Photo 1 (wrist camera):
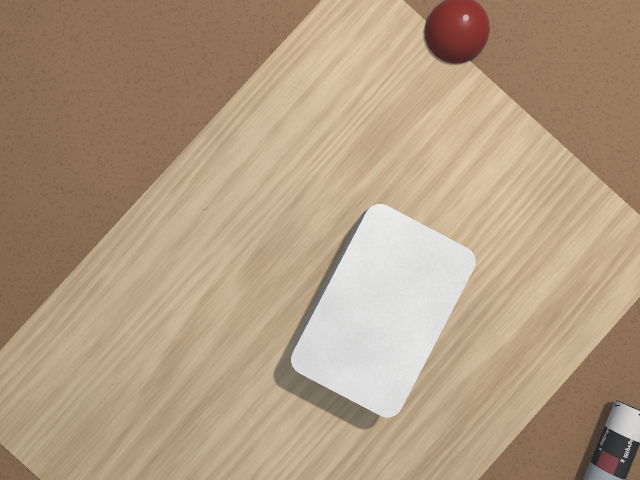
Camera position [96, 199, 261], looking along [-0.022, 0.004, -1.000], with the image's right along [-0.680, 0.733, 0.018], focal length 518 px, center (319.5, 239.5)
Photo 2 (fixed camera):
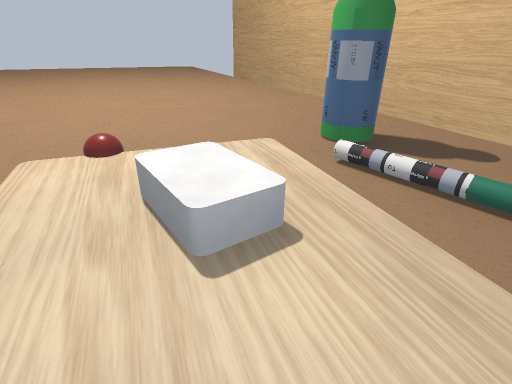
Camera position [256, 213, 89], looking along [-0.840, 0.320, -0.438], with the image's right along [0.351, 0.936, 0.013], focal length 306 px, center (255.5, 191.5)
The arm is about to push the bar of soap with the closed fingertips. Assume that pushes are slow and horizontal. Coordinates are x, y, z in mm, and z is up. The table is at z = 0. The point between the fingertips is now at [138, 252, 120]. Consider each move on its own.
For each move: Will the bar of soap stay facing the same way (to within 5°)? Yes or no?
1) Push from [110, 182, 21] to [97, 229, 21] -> Yes
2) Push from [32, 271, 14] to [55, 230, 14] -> No
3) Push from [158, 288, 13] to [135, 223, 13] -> No
